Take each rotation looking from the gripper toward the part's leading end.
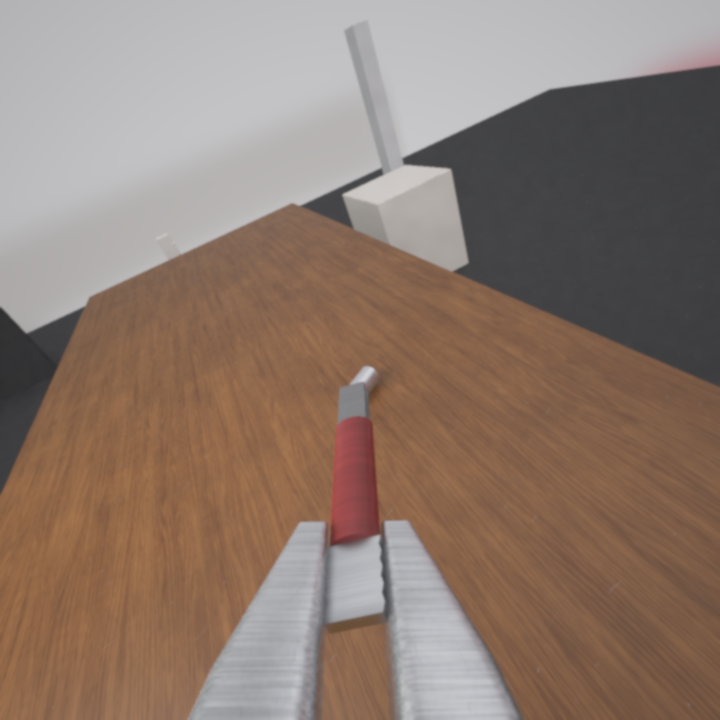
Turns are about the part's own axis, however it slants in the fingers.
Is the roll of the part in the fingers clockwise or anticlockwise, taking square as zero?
anticlockwise
